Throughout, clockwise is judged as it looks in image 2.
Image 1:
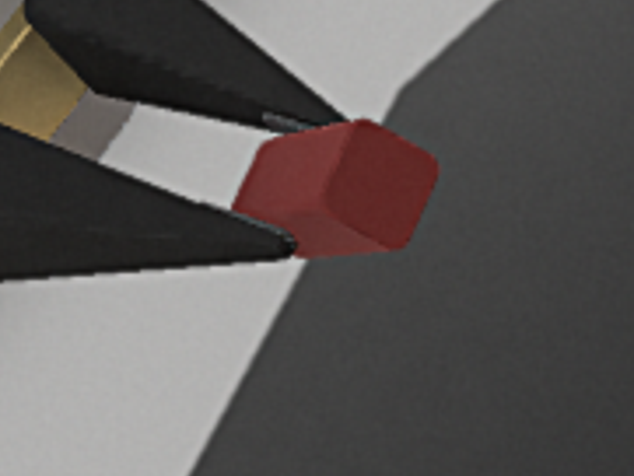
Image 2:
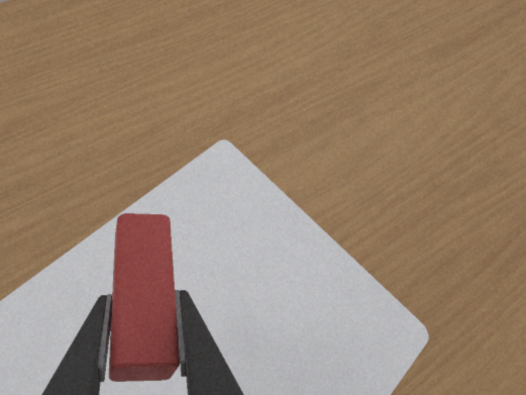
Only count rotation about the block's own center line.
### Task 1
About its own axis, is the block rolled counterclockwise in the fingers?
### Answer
no
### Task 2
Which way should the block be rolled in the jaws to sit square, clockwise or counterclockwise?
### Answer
counterclockwise
